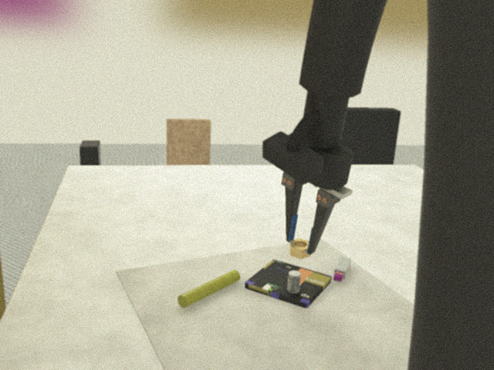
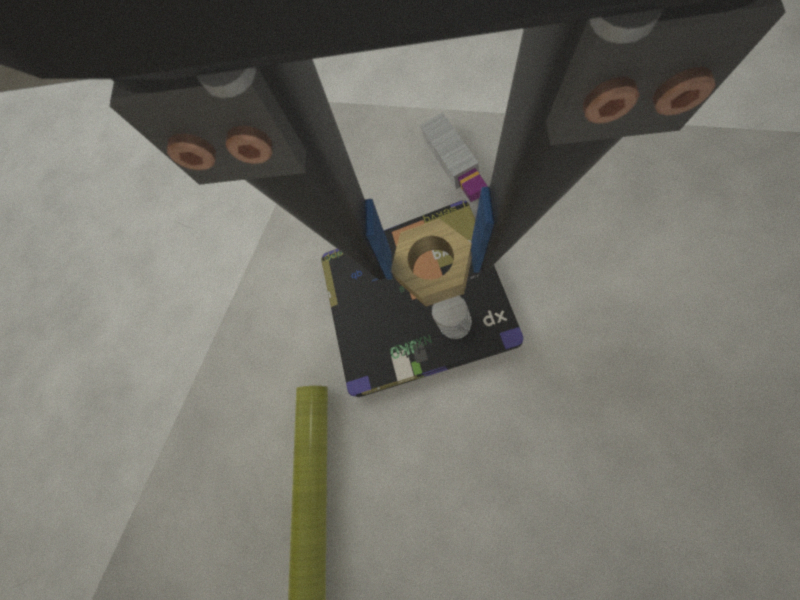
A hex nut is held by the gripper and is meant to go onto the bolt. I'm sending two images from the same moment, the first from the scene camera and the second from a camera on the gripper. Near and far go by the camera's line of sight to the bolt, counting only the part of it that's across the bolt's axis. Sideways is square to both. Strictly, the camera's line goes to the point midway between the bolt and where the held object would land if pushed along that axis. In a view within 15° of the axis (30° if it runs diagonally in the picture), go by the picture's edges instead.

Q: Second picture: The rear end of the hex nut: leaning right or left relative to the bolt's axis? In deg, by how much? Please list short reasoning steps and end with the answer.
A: Lower end at (434, 269)
10 mm back along its center line: (431, 260)
If it were straight, that would be at (429, 259)
The difference has a component of 0.9 px right
At about 2.82 px/mm, that's 0.9 / 2.82 = 0.3 mm
Its rear end leans asin(0.3 / 10) = 2° that way, so its lower end points left
Answer: right, 2°
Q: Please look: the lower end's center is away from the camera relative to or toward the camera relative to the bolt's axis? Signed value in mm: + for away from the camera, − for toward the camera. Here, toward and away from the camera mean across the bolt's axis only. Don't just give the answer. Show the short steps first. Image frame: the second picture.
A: The second picture: lower end at (434, 269), bolt at (449, 309)
The first picture: lower end at (299, 253), bolt at (294, 273)
Let g be the gap along the axis, d the offset away from the second picture's camera, and s the offset to the right in the second picture
s ≈ 1.3 mm
In the second picture it looks 16.2 mm out along the axis: 0.32 g + 0.95 d - 0.01 s = 16.2
In the first picture it looks 25.6 mm out along the axis: 0.89 g + 0.44 d - 0.13 s = 25.6
Solving: g = 24.6 mm, d = 8.8 mm
Answer: +8.8
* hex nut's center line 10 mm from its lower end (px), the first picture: (300, 246)
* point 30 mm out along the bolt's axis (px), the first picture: (296, 251)
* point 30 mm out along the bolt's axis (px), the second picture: (437, 285)
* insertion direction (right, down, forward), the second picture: [0.26, 0.32, 0.91]
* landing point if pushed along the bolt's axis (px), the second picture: (444, 291)
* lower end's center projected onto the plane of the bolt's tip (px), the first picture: (298, 270)
